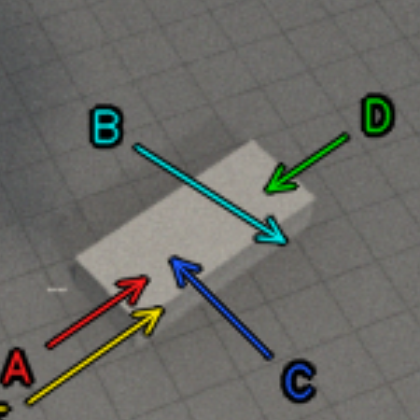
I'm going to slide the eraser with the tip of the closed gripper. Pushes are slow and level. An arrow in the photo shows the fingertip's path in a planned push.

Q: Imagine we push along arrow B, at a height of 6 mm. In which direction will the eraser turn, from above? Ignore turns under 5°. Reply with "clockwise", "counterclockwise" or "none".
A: clockwise
